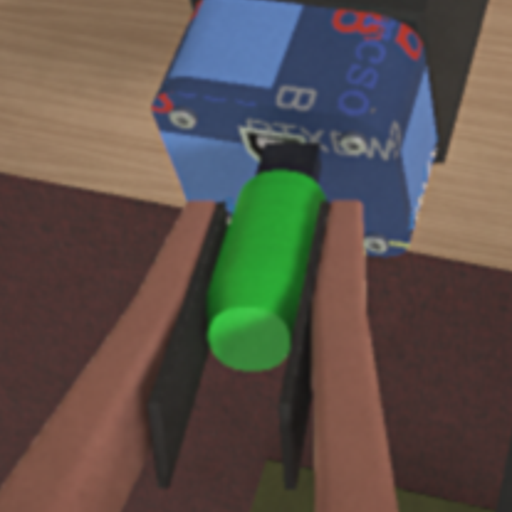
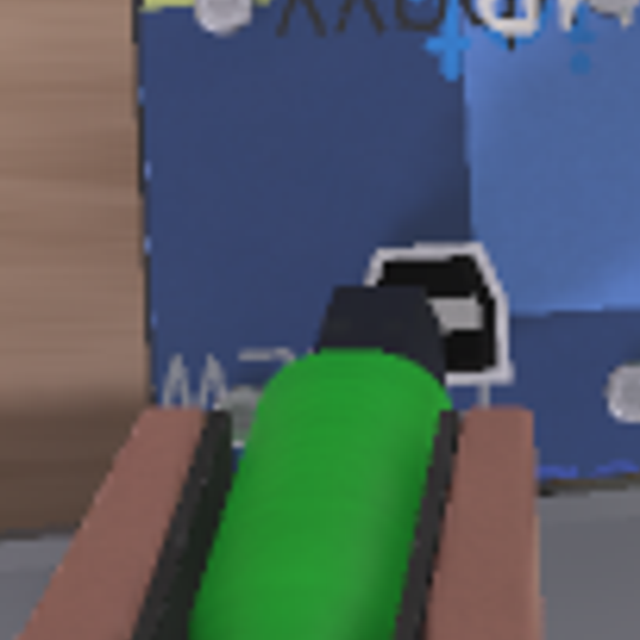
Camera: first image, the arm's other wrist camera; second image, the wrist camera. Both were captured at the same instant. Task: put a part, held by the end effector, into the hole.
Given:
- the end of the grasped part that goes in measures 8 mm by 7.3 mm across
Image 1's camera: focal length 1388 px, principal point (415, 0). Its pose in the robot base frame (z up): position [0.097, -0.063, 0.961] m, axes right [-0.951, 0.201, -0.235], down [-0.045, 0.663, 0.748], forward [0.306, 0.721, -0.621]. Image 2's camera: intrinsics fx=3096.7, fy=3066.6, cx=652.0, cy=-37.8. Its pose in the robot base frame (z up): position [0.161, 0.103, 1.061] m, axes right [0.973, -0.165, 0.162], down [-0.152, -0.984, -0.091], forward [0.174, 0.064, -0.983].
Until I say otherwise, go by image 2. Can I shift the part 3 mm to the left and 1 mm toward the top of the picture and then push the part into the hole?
No. That move goes the wrong way. Swing the part's rear end 11° to the right and 28° toward the top of the picture, pivoting on its leading end. Move the part 3 mm to the right and 1 mm toward the top of the picture. Then guide it straight in.

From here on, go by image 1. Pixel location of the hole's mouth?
(277, 149)

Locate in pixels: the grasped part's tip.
(294, 163)

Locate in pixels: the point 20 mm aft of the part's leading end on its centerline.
(275, 237)

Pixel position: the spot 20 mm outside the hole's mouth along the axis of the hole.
(234, 266)

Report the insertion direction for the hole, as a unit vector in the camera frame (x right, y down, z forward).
[0.24, -0.75, 0.62]

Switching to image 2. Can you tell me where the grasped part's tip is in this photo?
(382, 332)

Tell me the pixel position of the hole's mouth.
(432, 315)

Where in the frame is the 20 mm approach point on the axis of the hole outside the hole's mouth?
(462, 323)

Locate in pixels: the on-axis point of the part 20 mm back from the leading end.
(340, 496)

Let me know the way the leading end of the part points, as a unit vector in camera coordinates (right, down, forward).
[0.04, -0.38, 0.92]

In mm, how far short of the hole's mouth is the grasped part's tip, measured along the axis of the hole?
2 mm

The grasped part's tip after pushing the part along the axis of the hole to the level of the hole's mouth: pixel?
(379, 331)

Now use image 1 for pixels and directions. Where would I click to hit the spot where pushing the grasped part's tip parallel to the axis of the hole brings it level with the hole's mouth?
(298, 150)

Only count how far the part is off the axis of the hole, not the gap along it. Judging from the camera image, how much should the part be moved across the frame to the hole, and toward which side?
3 mm toward the left

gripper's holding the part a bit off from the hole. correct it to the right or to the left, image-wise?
to the left
